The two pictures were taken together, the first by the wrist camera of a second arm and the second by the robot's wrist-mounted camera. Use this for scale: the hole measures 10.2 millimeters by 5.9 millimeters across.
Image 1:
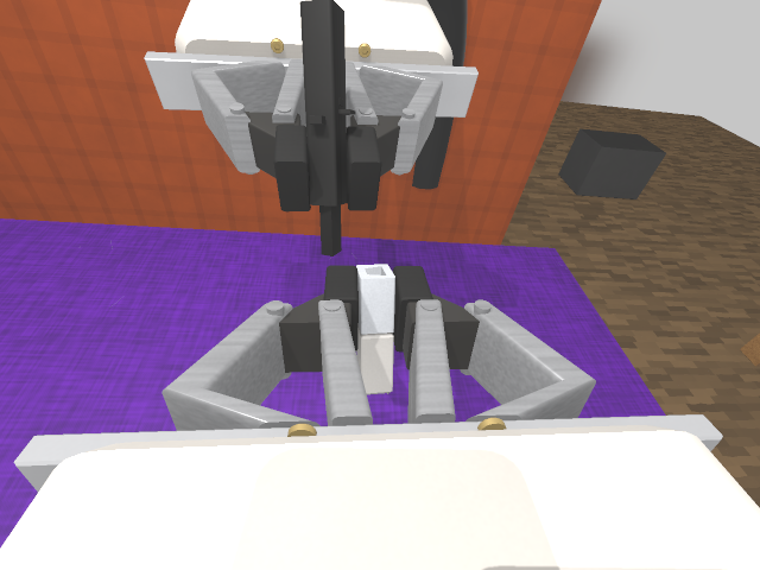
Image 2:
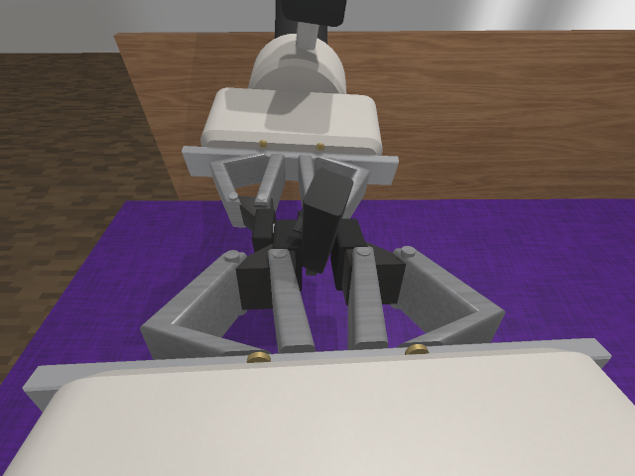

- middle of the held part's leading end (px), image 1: [331, 253]
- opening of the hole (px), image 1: [374, 271]
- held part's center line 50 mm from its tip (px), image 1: [325, 100]
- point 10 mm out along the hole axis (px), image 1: [375, 240]
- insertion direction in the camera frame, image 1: [-0.01, 0.94, 0.33]
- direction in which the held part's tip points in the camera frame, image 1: [-0.01, 0.94, 0.33]
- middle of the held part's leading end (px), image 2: [313, 268]
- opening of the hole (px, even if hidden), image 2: [284, 236]
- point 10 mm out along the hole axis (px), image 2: [283, 229]
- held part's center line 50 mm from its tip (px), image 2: [321, 228]
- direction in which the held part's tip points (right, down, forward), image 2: [-0.06, 0.35, 0.93]
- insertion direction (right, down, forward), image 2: [-0.06, 0.35, 0.93]
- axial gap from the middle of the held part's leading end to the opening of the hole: 1.9 mm
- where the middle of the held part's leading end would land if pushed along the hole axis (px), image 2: [313, 269]
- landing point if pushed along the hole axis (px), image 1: [331, 258]
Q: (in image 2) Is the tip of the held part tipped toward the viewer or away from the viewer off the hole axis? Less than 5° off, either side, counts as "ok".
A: ok
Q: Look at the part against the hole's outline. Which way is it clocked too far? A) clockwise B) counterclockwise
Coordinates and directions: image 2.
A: A
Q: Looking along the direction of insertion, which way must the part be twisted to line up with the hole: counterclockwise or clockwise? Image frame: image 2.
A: counterclockwise
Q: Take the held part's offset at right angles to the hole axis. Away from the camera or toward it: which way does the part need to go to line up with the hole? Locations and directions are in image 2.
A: away
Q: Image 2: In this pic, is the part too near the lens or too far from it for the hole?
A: Too near
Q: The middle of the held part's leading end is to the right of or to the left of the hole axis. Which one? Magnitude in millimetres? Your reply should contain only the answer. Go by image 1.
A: left, 14.9 mm
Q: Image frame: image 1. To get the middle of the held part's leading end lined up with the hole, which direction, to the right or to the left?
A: right
